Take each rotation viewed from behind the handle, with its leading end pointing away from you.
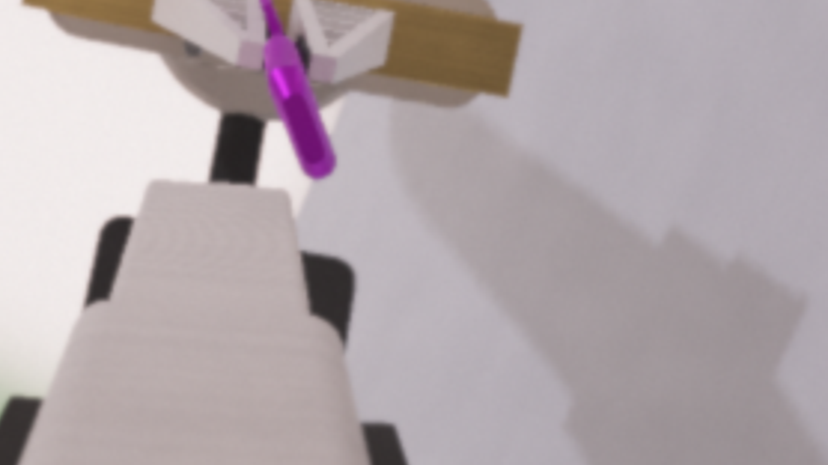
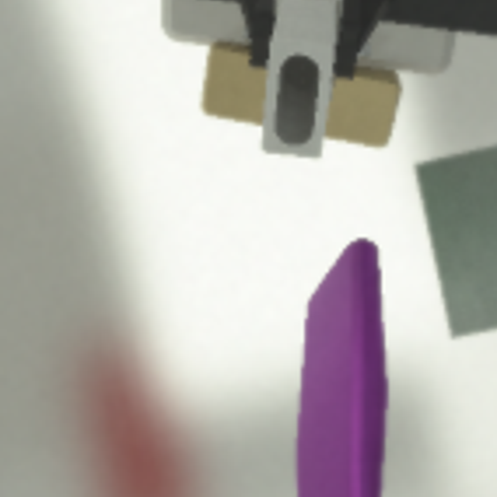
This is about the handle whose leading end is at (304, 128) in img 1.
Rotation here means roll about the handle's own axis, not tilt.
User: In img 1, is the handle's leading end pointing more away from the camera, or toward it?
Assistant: toward

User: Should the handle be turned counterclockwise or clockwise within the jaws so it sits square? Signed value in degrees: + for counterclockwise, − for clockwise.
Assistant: 32
